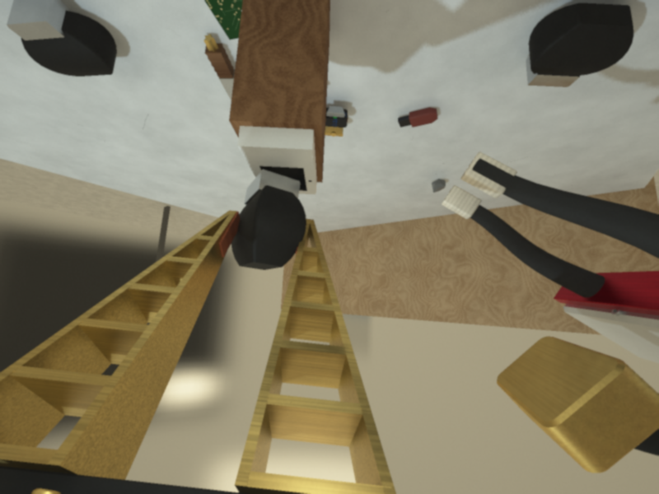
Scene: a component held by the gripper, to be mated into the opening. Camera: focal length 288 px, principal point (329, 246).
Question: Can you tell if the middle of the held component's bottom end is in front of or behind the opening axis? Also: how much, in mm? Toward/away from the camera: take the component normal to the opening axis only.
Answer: in front, 4 mm

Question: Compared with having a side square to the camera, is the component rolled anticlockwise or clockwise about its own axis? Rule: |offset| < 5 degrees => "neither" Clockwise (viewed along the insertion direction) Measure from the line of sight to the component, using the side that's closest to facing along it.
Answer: clockwise

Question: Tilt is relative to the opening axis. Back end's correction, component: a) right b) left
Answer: a

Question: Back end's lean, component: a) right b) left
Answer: b

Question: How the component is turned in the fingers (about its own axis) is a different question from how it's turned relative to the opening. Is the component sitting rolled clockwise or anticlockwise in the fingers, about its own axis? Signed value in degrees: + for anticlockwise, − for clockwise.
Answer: -29

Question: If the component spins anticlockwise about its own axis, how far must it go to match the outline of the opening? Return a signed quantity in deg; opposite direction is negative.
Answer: 29
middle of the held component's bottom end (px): (272, 183)
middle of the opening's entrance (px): (285, 179)
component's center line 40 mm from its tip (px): (261, 251)
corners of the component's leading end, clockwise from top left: (262, 169), (299, 181), (280, 195), (248, 186)
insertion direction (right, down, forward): [0.04, -0.98, 0.18]
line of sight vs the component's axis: 68 degrees
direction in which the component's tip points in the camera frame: [0.11, -0.98, 0.19]
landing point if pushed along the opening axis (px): (273, 175)
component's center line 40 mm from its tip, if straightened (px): (266, 252)
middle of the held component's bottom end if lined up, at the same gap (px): (284, 187)
